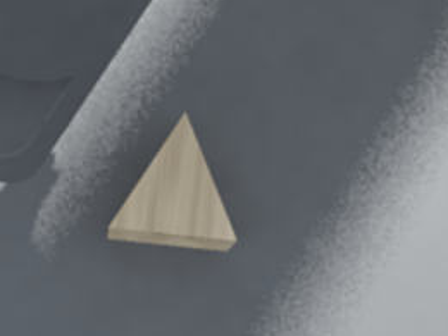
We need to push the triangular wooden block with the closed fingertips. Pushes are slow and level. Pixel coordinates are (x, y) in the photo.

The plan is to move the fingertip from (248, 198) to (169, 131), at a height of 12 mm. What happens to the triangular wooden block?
It slides, and turns counterclockwise by about 20° (seen from above).
